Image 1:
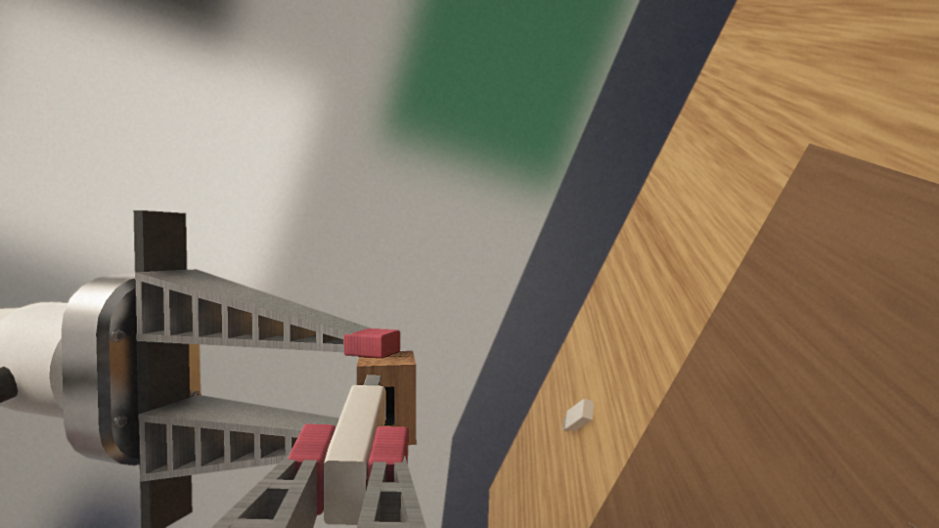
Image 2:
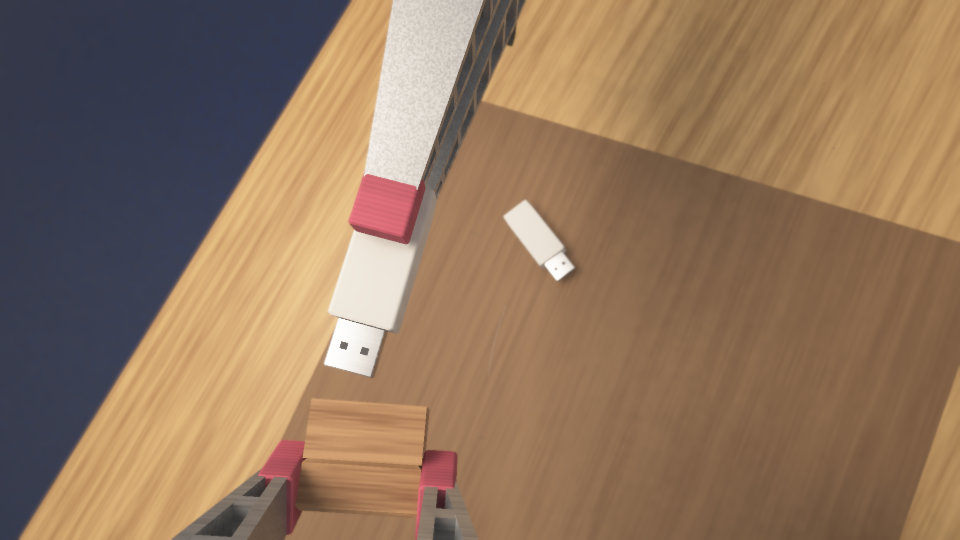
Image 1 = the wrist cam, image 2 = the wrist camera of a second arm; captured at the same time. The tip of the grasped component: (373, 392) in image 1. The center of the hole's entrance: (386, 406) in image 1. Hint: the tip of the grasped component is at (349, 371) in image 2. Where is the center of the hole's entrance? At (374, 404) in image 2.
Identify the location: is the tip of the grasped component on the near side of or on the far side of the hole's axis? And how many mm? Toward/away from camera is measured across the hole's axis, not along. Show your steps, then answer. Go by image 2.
Image 2: tip at (349, 371), hole at (374, 404)
Image 1: tip at (373, 392), hole at (386, 406)
Let g be the gap along the axis, d the offset away from image 2's camera, and s the offset to the right in image 2
s ≈ -7.1 mm
In image 2 it looks 7.3 mm out along the axis: 1.0 g - 0.04 d = 7.3
In image 1 it looks -4.0 mm across the axis (right is positive): 0.98 d + 0.18 s = -4.0
Solving: g = 7.2 mm, d = -2.8 mm
Answer: 2.8 mm to the near side

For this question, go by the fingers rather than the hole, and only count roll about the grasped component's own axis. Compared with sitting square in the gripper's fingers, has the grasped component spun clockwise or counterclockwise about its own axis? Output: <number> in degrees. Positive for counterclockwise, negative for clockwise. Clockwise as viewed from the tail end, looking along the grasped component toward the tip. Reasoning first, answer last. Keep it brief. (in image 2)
Across its tip, its midline runs from (326, 365) to (372, 378)
Square in the fingers, that would run from (326, 365) to (372, 378)
So it's rolled about 0°
Answer: 0

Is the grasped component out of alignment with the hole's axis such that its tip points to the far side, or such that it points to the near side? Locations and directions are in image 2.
Far side

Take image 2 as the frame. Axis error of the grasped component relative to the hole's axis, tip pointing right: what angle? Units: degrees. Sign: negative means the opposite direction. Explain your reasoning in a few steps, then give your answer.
Tip at (349, 371)
30 mm back along its center line: (384, 255)
If it were straight, that would be at (364, 255)
The difference has a component of 20.3 px right
At about 3.95 px/mm, that's 20.3 / 3.95 = 5.1 mm
Its tail end leans asin(5.1 / 30) = 10° that way, so its tip points left
Answer: -10

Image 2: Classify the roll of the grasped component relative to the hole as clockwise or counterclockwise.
Clockwise

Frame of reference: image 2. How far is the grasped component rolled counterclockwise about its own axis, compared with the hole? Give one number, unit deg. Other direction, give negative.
-2

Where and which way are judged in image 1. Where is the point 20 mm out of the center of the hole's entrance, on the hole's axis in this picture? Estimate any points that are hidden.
(386, 426)

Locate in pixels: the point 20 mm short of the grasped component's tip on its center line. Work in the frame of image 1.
(364, 426)

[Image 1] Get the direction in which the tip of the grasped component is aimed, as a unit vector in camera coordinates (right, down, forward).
[-0.04, -0.23, 0.97]

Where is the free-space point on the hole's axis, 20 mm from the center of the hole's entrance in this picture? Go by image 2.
(383, 325)

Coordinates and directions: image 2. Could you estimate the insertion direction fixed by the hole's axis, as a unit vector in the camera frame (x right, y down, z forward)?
[-0.07, 0.96, -0.29]

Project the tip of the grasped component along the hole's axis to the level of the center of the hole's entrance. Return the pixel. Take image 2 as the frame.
(345, 401)

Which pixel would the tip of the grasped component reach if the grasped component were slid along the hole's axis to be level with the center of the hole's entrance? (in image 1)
(374, 386)
